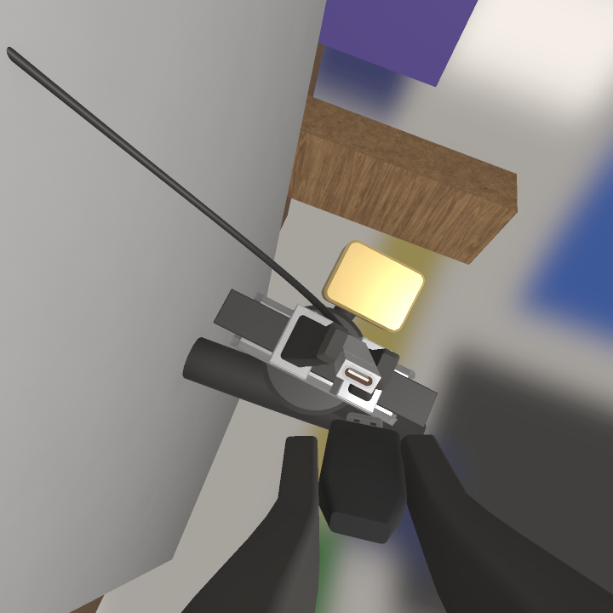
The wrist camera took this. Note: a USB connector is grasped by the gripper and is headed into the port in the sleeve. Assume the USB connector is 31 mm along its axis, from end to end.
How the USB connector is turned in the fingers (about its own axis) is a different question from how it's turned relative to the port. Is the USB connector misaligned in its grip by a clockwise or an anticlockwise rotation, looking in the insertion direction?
Clockwise
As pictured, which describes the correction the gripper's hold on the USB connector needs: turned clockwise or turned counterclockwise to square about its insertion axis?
It needs to be turned counterclockwise.
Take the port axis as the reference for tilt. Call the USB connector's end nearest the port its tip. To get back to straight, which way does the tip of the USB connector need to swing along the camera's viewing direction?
Away from the camera
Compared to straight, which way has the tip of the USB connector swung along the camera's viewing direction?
Toward the camera
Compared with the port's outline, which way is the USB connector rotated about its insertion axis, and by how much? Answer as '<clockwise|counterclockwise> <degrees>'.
counterclockwise 20
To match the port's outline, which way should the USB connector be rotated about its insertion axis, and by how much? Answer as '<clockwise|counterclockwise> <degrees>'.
clockwise 20
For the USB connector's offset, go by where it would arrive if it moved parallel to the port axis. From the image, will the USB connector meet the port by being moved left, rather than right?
No
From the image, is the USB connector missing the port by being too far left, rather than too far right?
Yes
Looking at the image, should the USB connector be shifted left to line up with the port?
No
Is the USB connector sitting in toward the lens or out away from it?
out
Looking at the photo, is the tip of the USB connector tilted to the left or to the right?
To the right.
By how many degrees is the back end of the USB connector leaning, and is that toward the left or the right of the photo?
10°, toward the left.
